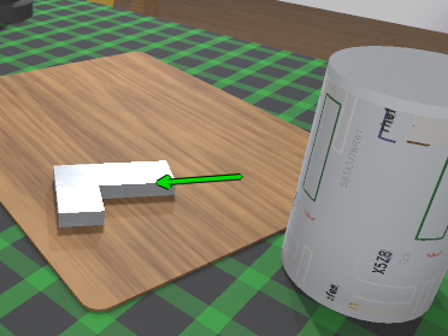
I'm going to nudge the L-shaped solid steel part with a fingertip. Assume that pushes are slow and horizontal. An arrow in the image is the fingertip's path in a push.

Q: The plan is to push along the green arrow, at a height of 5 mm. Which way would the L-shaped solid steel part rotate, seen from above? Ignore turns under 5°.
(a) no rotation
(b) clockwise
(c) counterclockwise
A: a
